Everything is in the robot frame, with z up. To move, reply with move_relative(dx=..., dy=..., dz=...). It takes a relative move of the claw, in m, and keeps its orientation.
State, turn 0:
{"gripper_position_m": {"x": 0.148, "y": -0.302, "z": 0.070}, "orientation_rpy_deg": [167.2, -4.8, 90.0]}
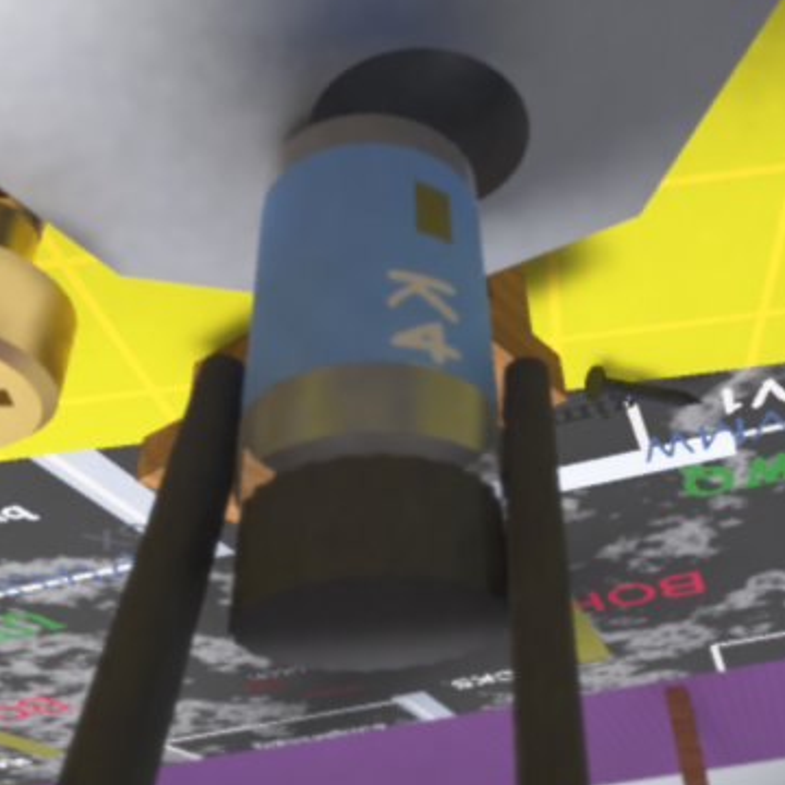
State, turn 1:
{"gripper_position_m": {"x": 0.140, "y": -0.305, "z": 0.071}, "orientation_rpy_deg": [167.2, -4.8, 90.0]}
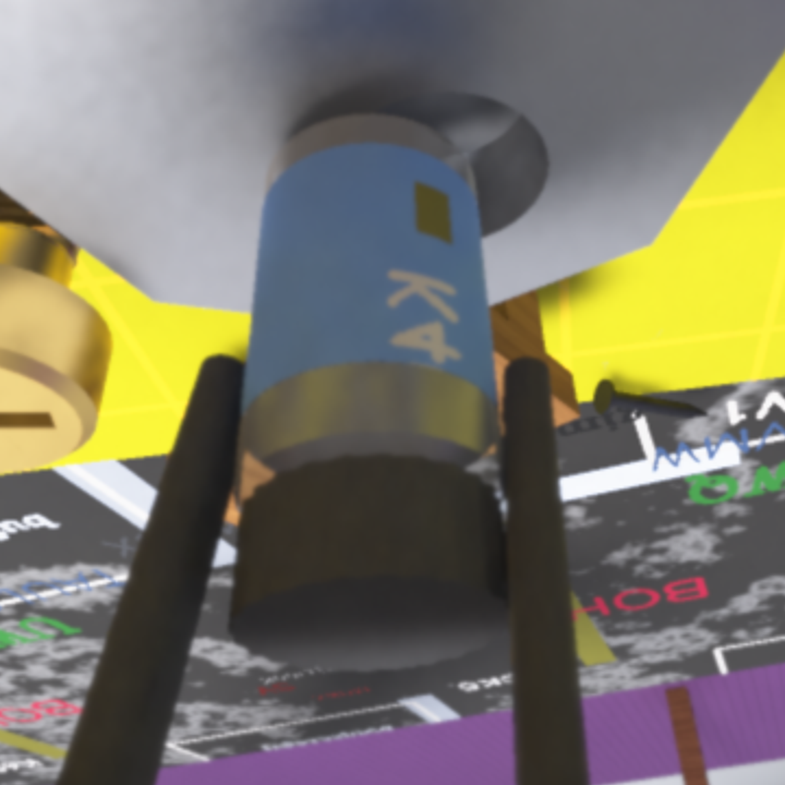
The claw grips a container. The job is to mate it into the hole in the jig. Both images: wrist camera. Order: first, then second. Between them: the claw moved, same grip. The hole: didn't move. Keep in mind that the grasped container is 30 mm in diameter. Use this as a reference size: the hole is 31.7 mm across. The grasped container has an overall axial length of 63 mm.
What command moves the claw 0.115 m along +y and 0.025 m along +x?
move_relative(dx=0.025, dy=0.115, dz=0.000)
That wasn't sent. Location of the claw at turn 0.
{"x": 0.148, "y": -0.302, "z": 0.070}
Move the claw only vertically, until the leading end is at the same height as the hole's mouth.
move_relative(dx=0.000, dy=0.000, dz=-0.003)
